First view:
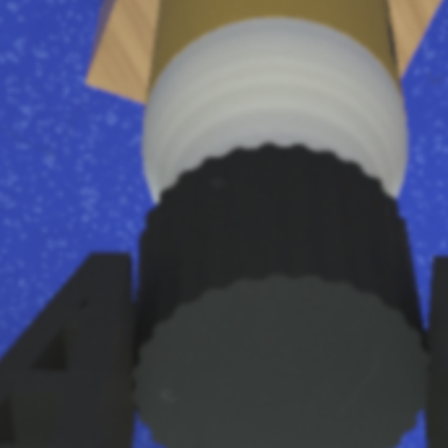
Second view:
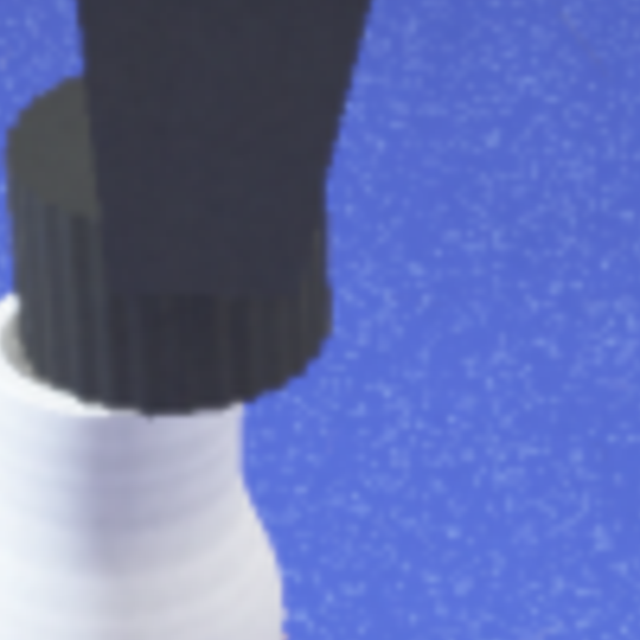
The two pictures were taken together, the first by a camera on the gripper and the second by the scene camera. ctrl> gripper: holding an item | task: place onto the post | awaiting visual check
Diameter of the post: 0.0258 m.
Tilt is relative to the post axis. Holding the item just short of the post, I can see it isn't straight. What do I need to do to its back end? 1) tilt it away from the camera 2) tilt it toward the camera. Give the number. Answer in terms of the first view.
2

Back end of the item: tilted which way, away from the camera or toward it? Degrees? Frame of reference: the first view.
Away from the camera, 4°

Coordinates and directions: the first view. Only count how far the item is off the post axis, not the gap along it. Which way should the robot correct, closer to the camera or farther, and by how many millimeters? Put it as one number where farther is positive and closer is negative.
+6.4 mm

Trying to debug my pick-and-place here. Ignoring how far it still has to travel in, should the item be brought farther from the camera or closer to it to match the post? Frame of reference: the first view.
Farther

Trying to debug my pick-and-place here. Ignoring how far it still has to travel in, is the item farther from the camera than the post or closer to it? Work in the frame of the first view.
Closer

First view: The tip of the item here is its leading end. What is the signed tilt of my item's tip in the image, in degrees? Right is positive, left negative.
-2°
